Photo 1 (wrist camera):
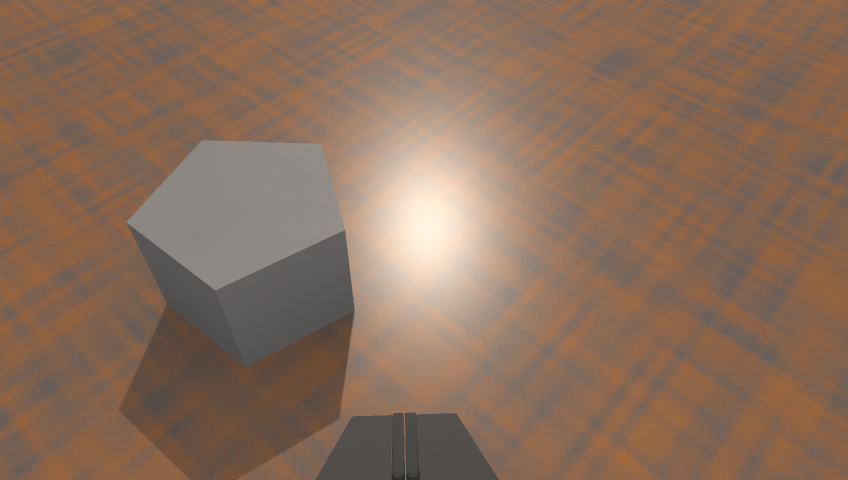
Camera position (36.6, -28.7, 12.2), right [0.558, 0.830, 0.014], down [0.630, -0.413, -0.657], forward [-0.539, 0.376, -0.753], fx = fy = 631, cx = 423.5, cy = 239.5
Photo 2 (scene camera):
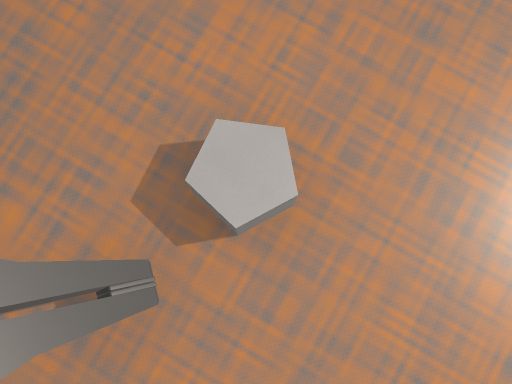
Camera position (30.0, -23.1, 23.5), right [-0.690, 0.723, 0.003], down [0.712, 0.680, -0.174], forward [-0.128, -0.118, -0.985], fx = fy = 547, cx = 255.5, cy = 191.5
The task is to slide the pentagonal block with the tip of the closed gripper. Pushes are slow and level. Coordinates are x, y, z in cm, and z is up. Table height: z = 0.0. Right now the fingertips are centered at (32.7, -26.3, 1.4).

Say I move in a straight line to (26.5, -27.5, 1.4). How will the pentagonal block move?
It slides, and turns clockwise by about 45° (seen from above).
